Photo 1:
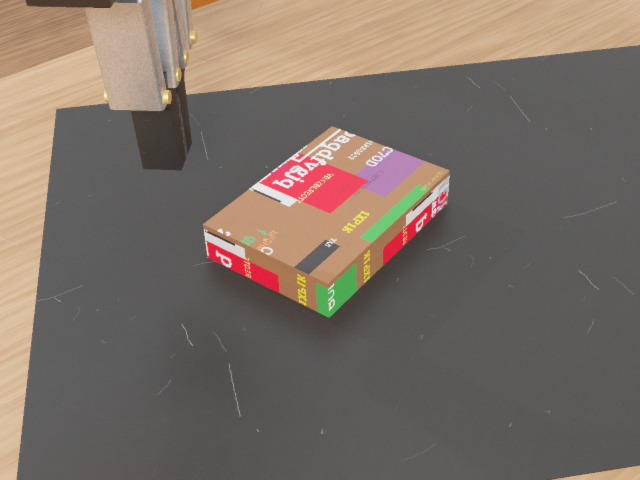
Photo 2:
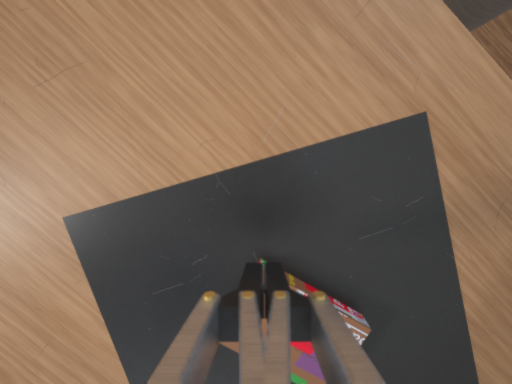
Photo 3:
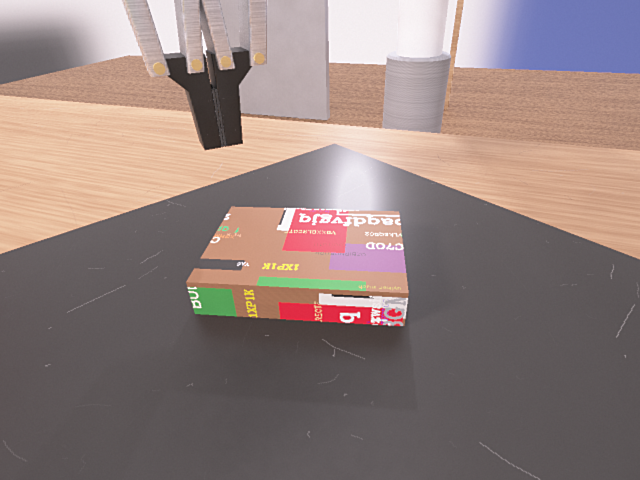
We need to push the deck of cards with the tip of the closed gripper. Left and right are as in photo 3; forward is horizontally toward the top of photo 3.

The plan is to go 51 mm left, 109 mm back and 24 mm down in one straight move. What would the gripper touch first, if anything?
Nothing
